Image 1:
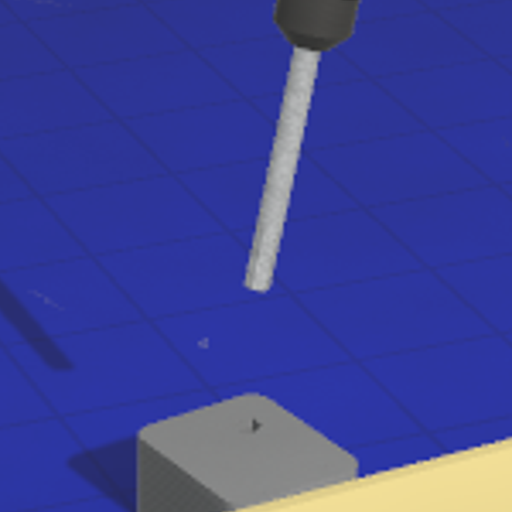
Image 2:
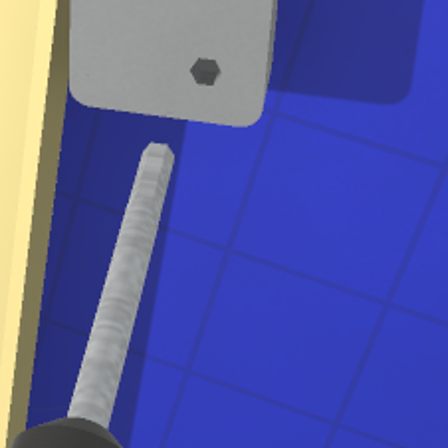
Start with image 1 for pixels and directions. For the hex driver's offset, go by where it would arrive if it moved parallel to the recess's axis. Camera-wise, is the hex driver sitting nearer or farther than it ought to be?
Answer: nearer
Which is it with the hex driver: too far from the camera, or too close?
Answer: Too close to the camera, 1.8 mm.
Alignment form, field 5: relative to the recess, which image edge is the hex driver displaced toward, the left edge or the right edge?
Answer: Right edge
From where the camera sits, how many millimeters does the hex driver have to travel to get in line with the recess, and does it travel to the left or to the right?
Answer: 1.4 mm, to the left
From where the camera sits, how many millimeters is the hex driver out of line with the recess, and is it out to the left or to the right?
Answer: 1.4 mm, to the right
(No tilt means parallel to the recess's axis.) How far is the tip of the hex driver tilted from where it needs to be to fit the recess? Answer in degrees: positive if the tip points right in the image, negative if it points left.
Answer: -11°
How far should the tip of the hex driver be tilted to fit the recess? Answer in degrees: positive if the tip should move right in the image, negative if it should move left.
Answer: +11°
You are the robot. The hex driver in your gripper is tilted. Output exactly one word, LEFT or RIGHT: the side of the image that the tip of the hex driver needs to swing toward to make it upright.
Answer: RIGHT
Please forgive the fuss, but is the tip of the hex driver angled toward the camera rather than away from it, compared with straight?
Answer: Yes
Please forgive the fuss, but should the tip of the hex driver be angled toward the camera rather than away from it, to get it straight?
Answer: No
